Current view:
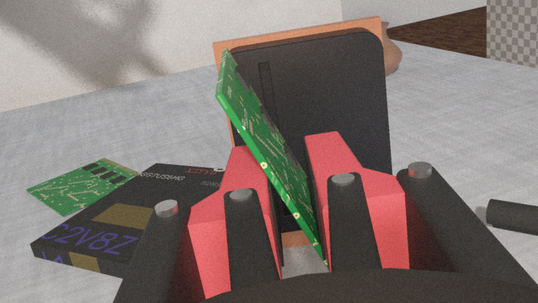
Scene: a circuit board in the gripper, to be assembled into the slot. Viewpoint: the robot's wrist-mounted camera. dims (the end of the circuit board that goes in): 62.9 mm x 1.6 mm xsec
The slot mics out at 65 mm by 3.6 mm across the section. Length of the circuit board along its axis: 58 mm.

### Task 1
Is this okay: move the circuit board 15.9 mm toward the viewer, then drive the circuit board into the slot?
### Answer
No. That move goes the wrong way. Roll the circuit board 22° clockwise, as seen from its back end. Move the circuit board 15.9 mm away from the viewer. Then push it straight in.
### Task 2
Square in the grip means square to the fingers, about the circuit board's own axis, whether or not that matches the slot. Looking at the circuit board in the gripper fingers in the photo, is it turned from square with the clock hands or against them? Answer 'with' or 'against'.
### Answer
against
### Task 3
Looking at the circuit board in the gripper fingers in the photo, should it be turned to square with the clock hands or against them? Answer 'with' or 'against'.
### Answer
with
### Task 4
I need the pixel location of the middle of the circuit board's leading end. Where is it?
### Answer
(276, 131)
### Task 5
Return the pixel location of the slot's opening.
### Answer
(276, 144)
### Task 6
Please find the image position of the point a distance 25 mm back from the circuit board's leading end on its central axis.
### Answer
(282, 159)
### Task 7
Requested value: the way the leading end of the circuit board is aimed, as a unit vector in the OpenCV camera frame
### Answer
[-0.06, -0.34, 0.94]
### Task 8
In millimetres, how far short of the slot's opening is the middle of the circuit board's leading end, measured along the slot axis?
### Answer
30.0 mm
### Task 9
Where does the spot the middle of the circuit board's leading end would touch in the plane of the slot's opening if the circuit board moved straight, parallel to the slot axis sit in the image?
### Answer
(273, 105)
